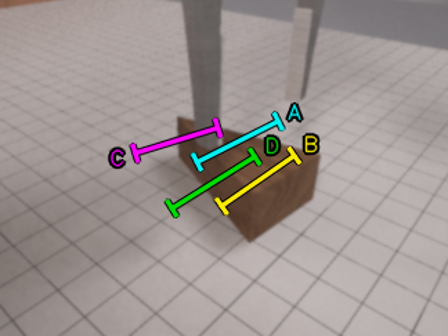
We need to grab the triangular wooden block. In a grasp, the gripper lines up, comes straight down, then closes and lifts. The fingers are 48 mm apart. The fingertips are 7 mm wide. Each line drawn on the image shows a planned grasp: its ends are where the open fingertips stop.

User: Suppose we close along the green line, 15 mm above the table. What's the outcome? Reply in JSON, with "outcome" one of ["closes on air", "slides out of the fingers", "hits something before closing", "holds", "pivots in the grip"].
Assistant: {"outcome": "hits something before closing"}
